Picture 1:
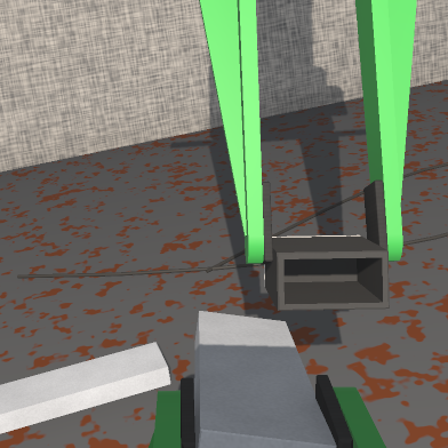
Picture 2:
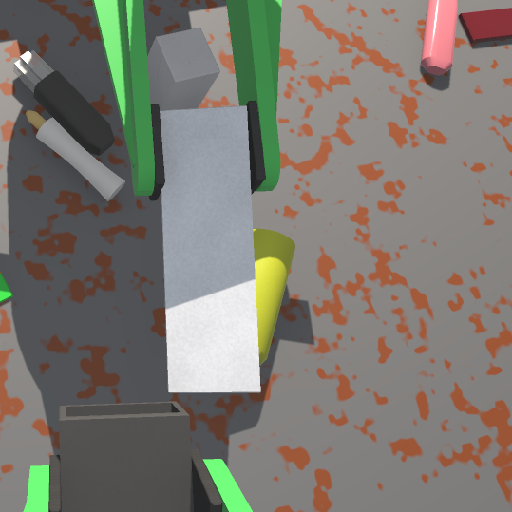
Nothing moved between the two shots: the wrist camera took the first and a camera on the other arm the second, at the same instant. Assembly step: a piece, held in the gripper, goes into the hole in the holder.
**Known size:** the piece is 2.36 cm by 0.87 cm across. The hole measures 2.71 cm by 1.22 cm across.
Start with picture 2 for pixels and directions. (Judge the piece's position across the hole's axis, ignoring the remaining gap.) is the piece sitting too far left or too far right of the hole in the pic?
too far right
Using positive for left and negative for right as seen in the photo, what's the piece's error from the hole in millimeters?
-23.5 mm
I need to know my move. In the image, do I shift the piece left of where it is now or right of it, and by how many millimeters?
Left of it, 23.5 mm
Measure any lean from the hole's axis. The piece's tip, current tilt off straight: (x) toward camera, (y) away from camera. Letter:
x
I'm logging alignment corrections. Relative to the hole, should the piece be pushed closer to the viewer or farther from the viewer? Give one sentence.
It should be pushed closer to the viewer.
